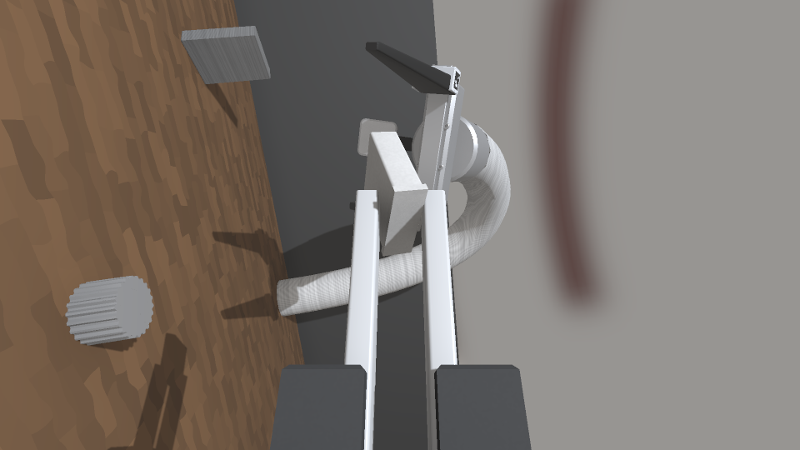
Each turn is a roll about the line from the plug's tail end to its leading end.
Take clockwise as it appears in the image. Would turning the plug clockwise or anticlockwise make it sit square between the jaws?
anticlockwise
